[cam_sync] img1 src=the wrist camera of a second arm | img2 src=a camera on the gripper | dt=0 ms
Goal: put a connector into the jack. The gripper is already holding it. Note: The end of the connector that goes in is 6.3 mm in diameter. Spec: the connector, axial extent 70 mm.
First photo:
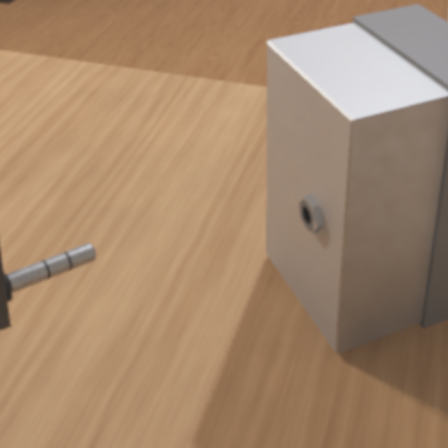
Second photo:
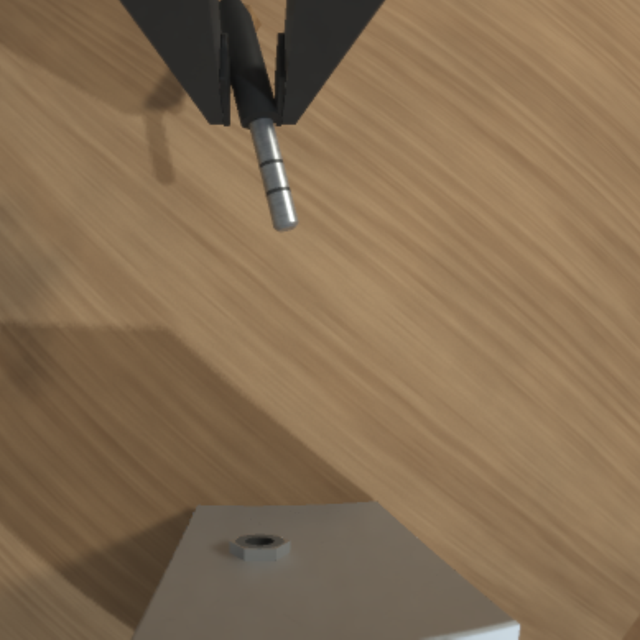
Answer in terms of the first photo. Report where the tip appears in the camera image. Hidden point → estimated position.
(93, 251)
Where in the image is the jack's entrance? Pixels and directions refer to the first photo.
(306, 215)
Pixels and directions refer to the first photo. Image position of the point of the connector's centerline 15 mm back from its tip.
(51, 267)
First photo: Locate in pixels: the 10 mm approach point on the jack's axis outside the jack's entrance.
(282, 222)
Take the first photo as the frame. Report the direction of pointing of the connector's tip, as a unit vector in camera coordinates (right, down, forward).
[0.80, -0.24, 0.56]
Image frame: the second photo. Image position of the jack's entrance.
(259, 541)
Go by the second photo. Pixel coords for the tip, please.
(287, 229)
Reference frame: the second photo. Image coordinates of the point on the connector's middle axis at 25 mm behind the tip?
(264, 137)
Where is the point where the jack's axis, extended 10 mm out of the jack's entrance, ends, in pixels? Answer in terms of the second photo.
(259, 503)
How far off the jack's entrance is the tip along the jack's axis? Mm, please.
77.2 mm
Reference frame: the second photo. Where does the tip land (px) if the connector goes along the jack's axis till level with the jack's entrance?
(288, 547)
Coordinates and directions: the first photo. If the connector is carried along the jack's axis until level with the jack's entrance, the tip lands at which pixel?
(298, 192)
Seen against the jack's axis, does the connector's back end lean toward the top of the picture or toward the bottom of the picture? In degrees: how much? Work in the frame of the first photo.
5.4° down
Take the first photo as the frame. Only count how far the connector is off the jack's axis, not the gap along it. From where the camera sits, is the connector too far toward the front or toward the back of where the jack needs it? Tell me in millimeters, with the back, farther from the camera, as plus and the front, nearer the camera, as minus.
+1.2 mm
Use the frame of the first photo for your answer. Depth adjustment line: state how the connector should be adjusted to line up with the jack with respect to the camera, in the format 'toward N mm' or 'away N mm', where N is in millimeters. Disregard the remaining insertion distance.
toward 1.2 mm
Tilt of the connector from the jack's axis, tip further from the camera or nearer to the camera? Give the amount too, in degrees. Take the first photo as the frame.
12.0° further
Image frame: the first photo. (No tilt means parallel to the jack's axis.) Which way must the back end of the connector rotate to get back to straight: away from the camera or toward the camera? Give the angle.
Away from the camera, 12.0°
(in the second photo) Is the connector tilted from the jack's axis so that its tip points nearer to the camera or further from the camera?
further
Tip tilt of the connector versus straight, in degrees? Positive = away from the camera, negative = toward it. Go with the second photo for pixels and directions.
+4.4°
